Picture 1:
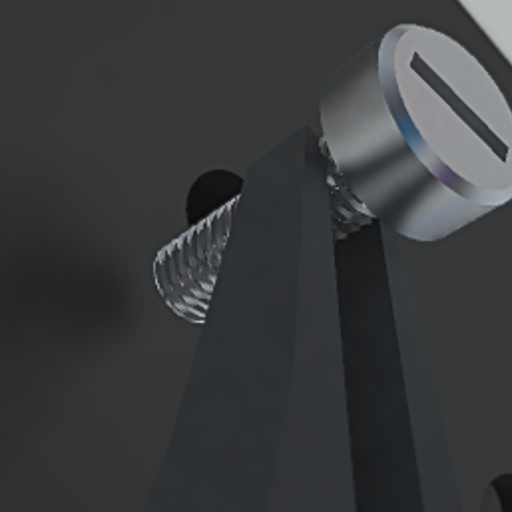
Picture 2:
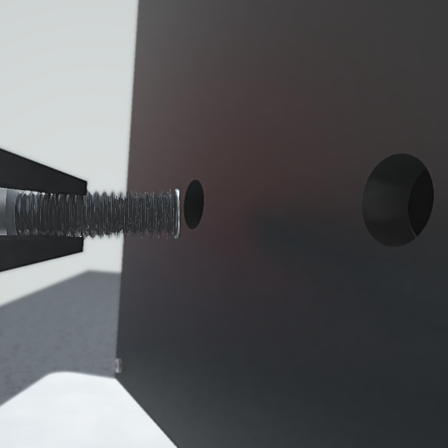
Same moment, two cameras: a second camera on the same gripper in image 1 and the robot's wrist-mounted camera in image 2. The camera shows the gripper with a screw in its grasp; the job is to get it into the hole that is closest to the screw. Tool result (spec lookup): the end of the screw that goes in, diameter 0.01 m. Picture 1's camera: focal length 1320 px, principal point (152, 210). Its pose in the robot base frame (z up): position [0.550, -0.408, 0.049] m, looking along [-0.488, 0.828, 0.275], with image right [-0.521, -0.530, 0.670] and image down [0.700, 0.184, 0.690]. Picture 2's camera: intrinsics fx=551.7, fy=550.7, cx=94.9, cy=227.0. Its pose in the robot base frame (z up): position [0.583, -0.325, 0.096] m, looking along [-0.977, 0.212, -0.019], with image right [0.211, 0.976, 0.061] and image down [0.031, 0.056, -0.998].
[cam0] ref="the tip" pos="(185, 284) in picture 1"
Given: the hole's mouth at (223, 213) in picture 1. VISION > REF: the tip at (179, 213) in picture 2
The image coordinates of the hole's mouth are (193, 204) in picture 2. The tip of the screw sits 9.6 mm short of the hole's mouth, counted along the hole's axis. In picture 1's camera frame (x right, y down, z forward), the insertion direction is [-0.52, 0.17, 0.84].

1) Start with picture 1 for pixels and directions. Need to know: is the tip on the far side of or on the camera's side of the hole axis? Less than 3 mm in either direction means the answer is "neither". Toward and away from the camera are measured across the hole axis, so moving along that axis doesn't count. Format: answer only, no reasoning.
camera's side

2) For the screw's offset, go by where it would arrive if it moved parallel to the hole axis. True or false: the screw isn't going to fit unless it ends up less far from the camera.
False
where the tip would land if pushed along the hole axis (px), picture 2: (225, 216)

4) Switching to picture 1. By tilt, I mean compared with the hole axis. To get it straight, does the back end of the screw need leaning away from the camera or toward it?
Toward the camera

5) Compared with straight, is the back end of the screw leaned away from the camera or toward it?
Away from the camera
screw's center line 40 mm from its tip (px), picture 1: (459, 108)
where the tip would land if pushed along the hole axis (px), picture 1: (141, 294)
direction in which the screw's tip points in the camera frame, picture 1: [-0.61, 0.44, 0.66]
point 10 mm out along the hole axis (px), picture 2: (151, 201)
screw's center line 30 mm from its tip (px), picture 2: (26, 216)

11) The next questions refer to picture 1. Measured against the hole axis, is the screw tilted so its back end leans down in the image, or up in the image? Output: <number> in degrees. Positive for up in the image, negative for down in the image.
14.3
